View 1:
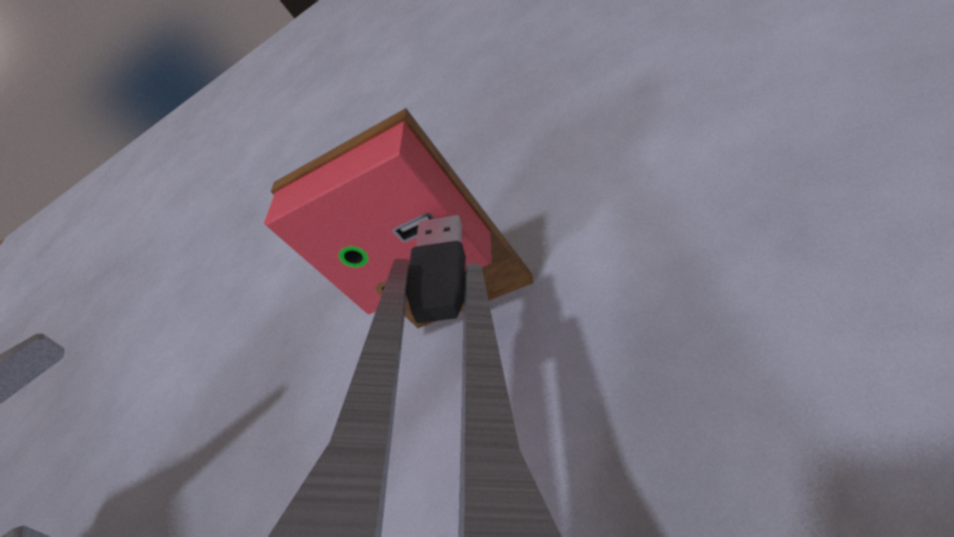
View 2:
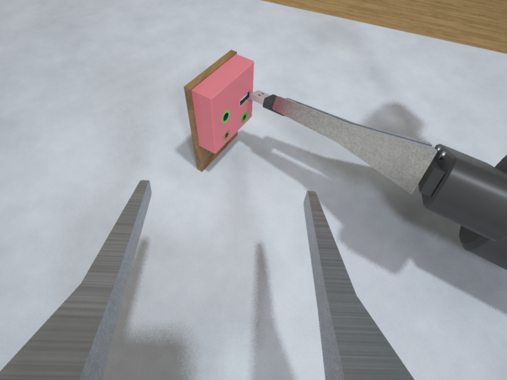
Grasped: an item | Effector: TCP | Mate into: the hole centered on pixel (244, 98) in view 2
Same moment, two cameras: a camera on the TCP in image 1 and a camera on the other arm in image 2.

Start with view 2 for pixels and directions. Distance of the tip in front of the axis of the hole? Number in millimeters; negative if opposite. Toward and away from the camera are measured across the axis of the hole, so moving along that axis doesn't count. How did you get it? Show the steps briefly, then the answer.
View 2: tip at (254, 94), hole at (244, 98)
View 1: tip at (440, 223), hole at (416, 227)
Let g be the gap along the axis, d the offset away from view 2's camera, and s the offset downward in view 2
s ≈ -5.5 mm
In view 2 it looks 5.2 mm out along the axis: 0.9 g + 0.43 d + 0.01 s = 5.2
In view 1 it looks 6.9 mm across the axis (right is positive): 1.0 d - 0.07 s = 6.9
Solving: g = 2.7 mm, d = 6.5 mm
Final answer: -6.5
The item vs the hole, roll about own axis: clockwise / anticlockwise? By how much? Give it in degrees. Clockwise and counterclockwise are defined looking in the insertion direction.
19° clockwise
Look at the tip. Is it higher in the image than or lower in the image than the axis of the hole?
Higher
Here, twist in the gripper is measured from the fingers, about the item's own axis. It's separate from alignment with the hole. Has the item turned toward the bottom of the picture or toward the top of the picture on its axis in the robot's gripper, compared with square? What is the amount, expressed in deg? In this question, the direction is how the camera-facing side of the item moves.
17° down
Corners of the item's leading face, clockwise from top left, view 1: (418, 220), (458, 214), (462, 225), (422, 231)
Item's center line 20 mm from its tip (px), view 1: (437, 272)
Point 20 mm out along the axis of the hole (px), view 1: (411, 276)
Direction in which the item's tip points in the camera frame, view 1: [0.00, -0.72, 0.70]
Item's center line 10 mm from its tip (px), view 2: (265, 99)
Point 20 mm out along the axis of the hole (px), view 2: (268, 109)
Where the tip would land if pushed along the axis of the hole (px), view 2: (251, 93)
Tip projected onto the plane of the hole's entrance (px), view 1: (440, 217)
